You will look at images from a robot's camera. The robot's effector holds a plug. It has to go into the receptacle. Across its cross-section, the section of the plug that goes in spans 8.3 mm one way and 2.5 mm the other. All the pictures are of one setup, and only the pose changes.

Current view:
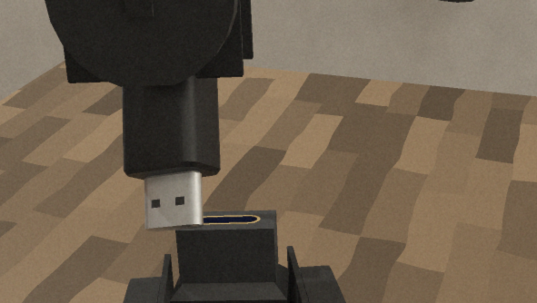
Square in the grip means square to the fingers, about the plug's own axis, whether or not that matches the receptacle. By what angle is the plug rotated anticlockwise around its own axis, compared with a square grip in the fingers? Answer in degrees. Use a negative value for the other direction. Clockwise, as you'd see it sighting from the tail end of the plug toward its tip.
-22

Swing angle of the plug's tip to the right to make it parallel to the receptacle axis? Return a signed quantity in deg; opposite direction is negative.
3

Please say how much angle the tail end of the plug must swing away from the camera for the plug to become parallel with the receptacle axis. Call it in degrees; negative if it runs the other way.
-26

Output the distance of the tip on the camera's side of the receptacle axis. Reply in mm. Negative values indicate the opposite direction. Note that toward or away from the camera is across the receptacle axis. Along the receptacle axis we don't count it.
9.9

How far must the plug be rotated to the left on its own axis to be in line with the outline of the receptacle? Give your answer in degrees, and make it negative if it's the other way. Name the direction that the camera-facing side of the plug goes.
-22

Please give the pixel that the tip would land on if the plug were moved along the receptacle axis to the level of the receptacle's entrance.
(175, 249)

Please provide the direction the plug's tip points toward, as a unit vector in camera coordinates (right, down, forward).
[0.04, 0.99, -0.11]

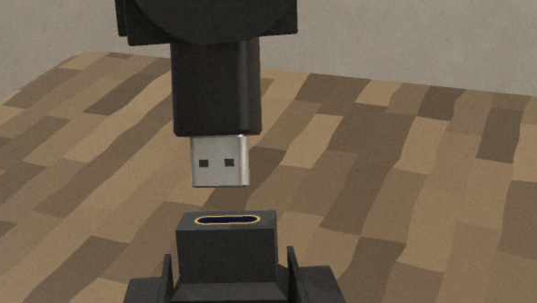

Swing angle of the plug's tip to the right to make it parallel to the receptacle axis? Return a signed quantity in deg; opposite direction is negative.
2

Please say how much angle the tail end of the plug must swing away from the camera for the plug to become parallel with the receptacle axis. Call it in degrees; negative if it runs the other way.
-14

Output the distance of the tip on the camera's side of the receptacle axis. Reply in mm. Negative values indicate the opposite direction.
1.5

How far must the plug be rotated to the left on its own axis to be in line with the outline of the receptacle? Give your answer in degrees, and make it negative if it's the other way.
-11

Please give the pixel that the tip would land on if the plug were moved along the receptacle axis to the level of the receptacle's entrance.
(222, 223)

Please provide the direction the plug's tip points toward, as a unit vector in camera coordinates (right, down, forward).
[0.03, 1.00, 0.09]
